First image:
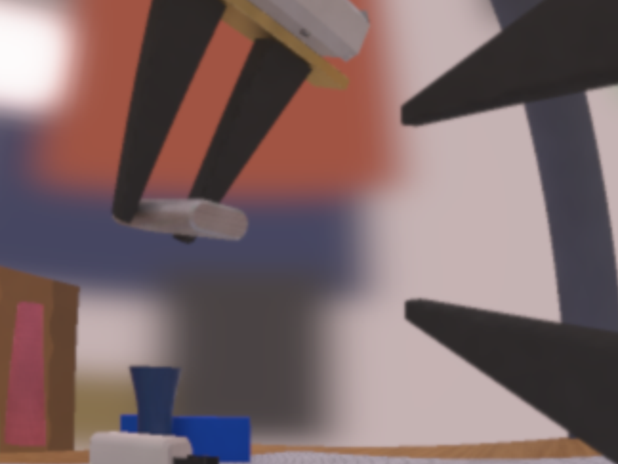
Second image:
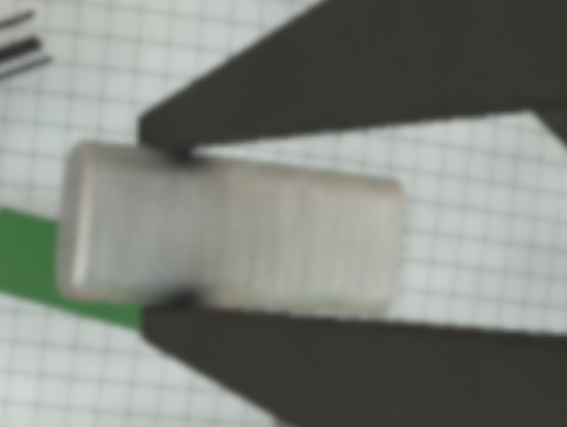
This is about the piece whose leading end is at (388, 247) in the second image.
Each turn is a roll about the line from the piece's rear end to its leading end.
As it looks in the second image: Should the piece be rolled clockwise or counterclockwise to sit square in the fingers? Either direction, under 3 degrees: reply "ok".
counterclockwise

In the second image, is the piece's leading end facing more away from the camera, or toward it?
away
